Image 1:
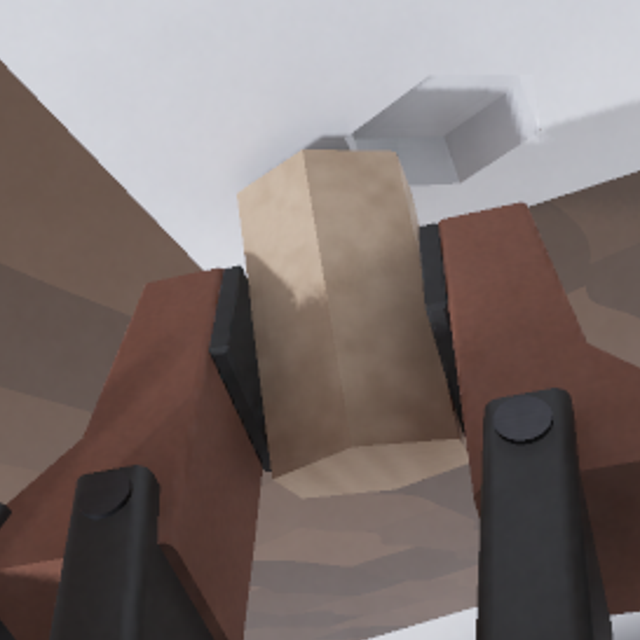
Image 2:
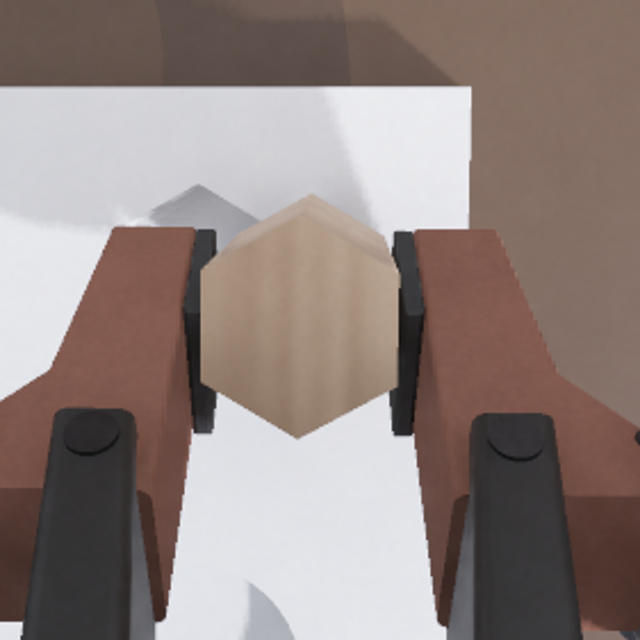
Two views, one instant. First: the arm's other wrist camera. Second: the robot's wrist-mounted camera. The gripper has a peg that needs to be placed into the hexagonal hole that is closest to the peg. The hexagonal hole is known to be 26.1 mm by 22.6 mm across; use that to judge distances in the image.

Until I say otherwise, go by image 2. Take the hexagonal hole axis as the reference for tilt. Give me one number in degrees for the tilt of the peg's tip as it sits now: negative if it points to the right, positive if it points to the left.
+4°
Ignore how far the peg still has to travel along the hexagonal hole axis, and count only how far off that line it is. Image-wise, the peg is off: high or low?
High
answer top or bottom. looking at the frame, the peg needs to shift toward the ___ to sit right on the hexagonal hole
bottom
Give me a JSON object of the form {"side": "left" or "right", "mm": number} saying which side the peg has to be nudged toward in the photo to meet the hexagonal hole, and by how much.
{"side": "left", "mm": 15.9}
